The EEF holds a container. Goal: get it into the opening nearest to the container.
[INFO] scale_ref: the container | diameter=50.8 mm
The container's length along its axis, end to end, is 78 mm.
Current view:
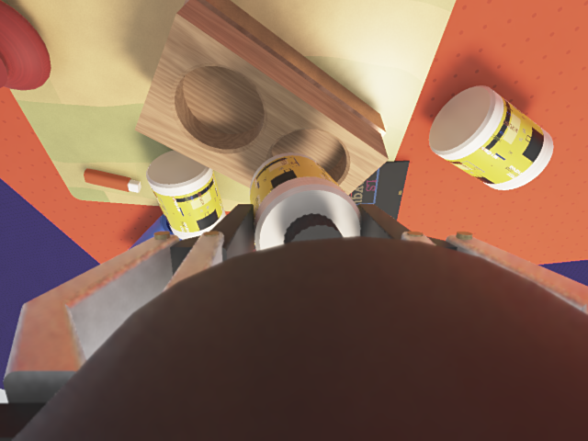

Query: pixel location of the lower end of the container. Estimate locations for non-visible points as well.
(289, 191)

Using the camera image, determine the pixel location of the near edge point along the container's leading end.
(286, 155)

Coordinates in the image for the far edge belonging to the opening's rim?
(306, 194)

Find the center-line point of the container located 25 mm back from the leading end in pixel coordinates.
(295, 205)

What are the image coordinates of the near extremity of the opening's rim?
(309, 130)

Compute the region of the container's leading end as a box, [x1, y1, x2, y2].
[252, 155, 324, 224]

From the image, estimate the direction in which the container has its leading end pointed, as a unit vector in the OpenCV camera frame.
[-0.16, -0.41, 0.90]

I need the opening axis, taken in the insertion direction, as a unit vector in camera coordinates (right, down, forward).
[0.03, -0.73, 0.68]

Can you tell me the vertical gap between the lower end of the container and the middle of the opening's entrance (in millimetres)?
17.7

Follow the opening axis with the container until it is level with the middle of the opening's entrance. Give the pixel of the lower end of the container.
(290, 174)

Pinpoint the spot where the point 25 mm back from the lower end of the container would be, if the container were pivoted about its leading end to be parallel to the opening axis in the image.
(287, 219)

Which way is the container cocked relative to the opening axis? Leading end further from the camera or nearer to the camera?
further

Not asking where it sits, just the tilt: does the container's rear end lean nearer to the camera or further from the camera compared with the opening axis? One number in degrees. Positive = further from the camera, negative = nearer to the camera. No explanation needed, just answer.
-22

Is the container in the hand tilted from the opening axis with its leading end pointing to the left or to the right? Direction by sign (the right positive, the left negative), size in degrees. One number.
-11

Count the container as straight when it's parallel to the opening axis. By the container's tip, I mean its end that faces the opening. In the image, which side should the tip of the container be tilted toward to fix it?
Right

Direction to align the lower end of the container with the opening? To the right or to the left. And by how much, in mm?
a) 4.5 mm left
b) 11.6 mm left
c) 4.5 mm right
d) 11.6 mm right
d

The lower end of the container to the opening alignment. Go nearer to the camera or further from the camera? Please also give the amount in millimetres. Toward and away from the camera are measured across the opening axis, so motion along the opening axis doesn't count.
7.3 mm nearer
